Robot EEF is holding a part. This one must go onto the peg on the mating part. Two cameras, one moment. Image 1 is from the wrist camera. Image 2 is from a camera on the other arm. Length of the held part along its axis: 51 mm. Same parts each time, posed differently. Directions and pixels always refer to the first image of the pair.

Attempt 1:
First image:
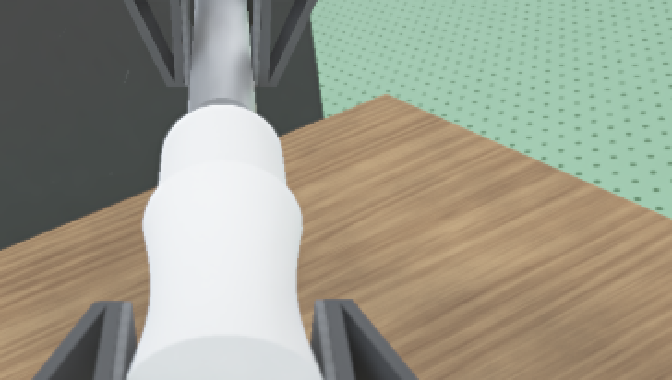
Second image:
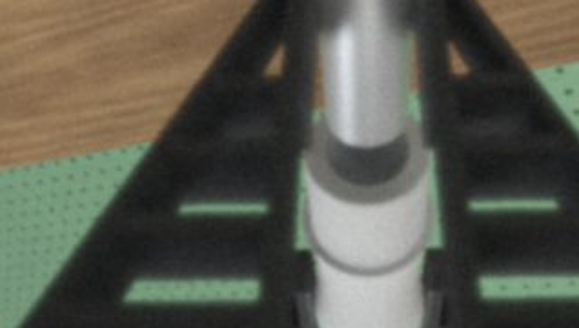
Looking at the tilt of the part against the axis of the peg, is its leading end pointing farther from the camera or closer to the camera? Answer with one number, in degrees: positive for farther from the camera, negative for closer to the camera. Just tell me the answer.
0
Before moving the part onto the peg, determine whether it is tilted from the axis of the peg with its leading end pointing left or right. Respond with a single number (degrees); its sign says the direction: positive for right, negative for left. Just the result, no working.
0
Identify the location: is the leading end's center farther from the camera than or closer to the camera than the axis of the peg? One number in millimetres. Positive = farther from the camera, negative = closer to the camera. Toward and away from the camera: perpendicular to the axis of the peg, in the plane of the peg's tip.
0.0
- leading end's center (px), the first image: [222, 159]
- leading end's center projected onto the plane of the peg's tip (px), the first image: [222, 130]
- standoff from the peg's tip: 9.2 mm

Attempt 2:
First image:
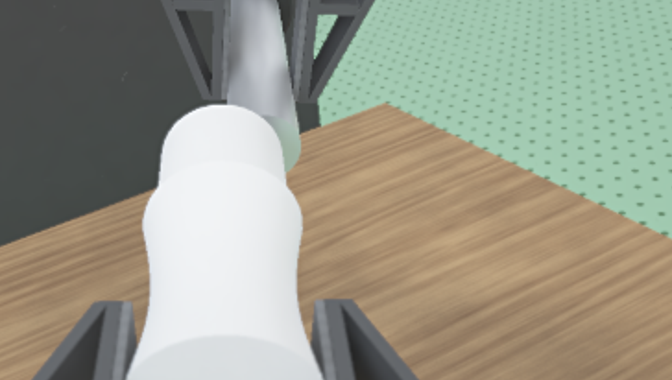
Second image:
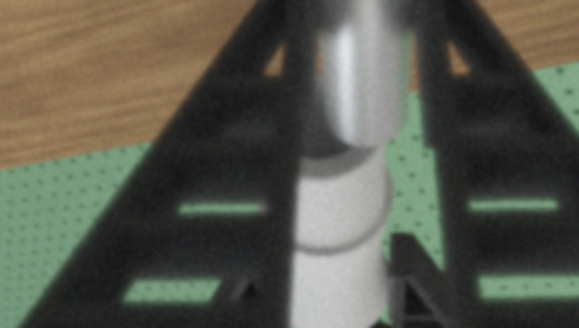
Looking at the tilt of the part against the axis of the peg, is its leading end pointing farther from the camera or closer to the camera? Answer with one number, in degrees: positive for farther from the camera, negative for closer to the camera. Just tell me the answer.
0
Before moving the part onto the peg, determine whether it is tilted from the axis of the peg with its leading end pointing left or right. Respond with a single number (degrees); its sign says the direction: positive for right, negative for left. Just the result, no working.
0
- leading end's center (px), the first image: [222, 159]
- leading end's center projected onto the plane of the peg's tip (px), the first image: [222, 149]
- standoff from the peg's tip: 2.9 mm

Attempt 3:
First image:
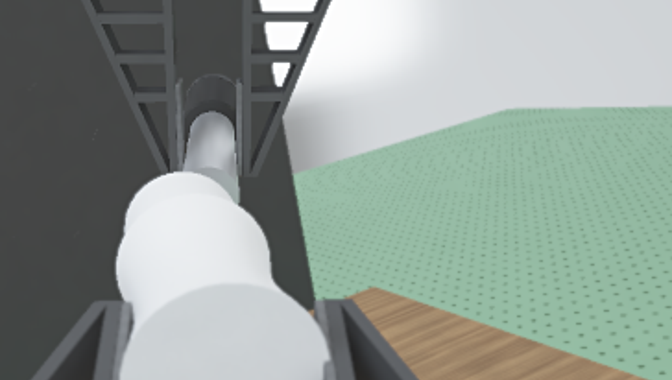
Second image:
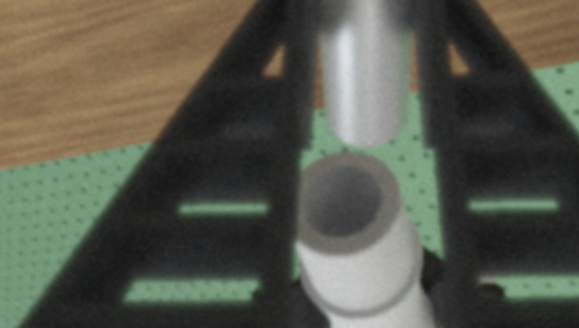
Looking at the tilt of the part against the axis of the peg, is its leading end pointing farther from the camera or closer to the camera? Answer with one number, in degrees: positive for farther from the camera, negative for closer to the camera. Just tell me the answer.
1
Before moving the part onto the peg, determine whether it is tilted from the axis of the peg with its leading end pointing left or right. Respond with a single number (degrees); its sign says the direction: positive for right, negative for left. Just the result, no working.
-8
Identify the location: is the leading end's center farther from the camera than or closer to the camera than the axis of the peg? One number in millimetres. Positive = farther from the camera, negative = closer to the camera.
-0.7
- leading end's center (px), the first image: [182, 227]
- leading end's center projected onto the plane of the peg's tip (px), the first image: [187, 190]
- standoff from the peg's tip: 21.8 mm
